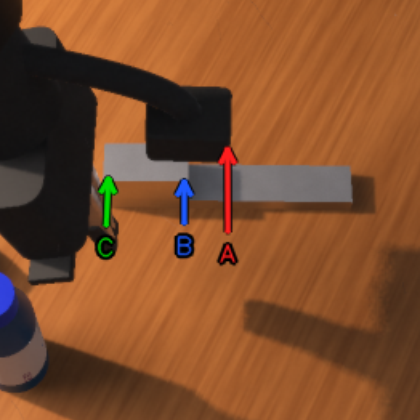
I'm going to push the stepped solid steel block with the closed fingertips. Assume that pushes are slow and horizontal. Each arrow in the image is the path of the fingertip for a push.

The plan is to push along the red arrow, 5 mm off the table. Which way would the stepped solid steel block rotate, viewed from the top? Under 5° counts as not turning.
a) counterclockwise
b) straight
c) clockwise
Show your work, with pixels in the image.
The push goes from (227, 231) to (227, 149).
In the image, it goes mostly up.
The center of mass is at (193, 180). Projected to the push's height, it's at (193, 186).
The push's line passes right of the center of mass.
Pushing up, right of the center of mass, turns it counterclockwise.
Answer: a
